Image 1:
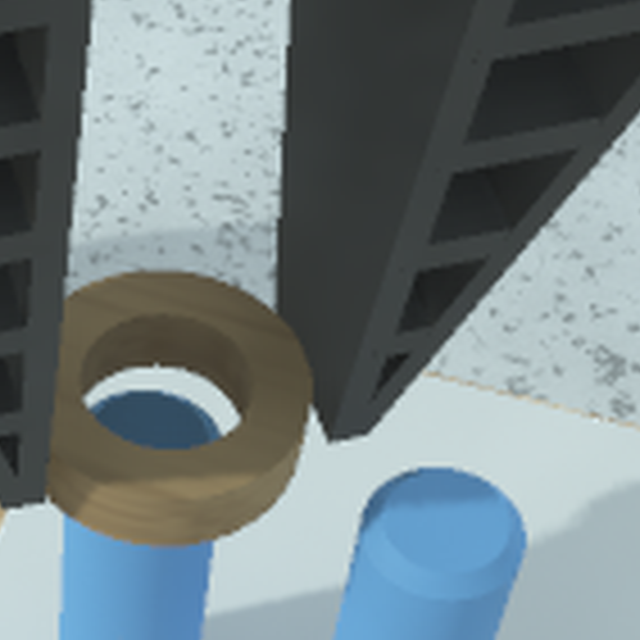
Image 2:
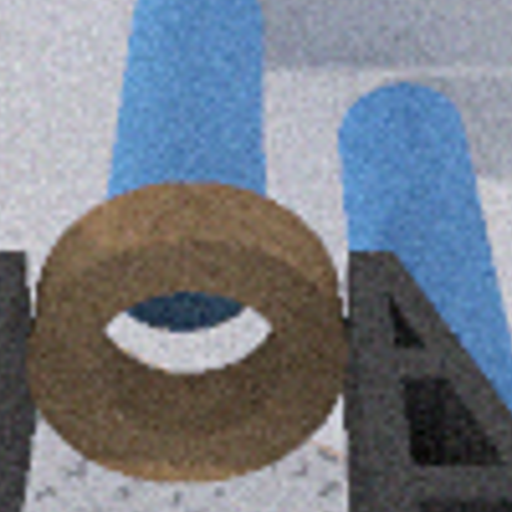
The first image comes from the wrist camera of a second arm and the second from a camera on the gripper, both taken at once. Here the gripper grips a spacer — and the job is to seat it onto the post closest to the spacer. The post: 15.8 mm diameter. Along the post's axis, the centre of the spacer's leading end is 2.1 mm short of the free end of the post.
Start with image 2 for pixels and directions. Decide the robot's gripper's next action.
Swing the spacer's back end 2.0 degrees to the left, pivoting on its leading end. Move the spacer 1 mm to the left and 1 mm nearer to the camera. Then guide it straight on.
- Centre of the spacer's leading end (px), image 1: (158, 432)
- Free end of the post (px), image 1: (146, 440)
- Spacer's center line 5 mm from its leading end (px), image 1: (163, 399)
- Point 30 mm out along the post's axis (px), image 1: (165, 225)
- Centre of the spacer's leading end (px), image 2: (188, 302)
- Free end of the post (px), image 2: (180, 279)
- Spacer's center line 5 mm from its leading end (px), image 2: (188, 342)
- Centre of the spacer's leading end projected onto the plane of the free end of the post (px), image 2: (189, 286)
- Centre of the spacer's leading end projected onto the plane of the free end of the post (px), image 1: (157, 445)
